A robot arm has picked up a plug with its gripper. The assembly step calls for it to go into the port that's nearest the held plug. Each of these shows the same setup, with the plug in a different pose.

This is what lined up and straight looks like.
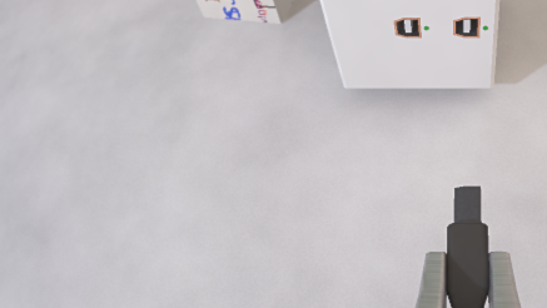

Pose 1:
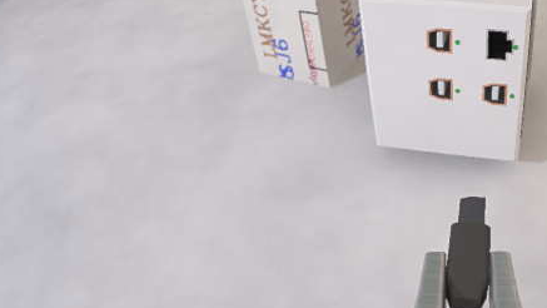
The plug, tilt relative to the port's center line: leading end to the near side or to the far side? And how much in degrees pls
Far side, 3°
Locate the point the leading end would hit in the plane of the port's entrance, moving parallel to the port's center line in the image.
(495, 85)

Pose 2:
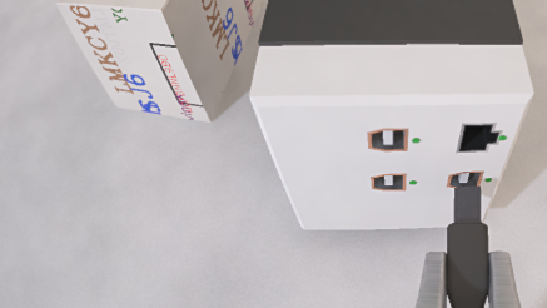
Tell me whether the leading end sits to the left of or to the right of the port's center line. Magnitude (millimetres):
0 mm
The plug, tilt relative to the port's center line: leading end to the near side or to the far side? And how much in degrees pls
Far side, 2°
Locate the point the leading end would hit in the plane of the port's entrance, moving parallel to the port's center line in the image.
(465, 180)

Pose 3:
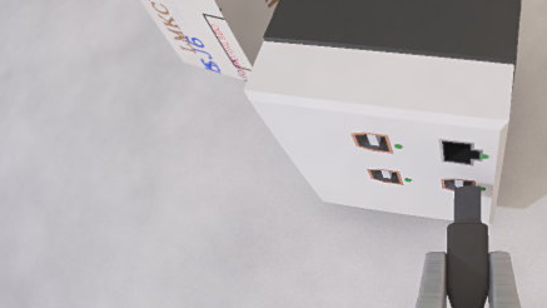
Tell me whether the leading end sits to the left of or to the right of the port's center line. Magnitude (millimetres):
Right, 3 mm
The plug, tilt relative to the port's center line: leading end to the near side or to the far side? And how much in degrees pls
Far side, 7°
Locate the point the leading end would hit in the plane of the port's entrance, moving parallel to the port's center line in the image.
(468, 184)

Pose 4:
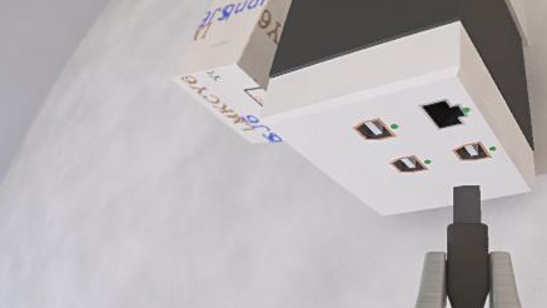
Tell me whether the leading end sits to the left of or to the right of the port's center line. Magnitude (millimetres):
Left, 2 mm
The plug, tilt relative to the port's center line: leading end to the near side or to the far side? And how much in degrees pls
0°
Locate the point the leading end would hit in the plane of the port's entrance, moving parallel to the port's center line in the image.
(465, 143)

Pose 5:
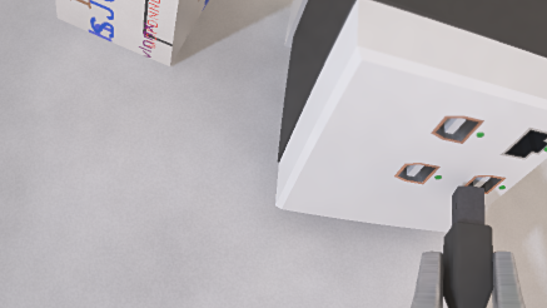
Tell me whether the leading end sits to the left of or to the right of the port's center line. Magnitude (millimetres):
Left, 5 mm
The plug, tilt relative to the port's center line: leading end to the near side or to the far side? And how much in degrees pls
Far side, 1°
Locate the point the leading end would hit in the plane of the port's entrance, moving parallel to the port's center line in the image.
(465, 181)

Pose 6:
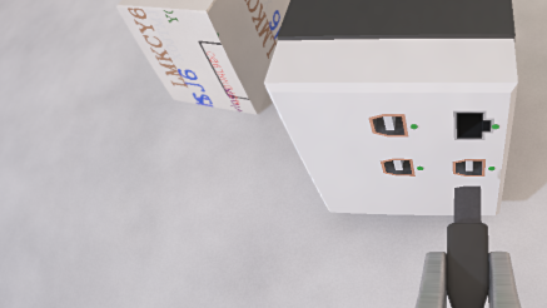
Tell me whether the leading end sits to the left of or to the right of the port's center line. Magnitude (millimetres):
0 mm
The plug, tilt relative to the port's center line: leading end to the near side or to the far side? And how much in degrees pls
0°
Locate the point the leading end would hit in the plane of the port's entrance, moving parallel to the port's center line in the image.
(467, 159)

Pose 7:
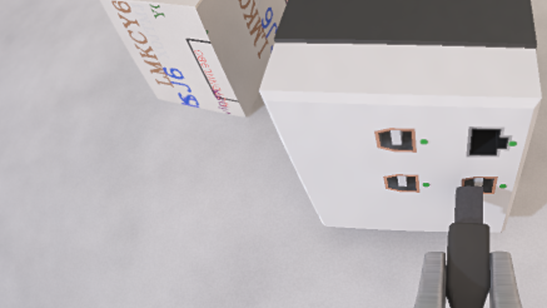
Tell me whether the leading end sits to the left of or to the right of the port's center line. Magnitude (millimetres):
Left, 3 mm
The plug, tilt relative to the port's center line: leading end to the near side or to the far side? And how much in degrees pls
0°
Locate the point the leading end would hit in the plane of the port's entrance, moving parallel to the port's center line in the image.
(468, 187)
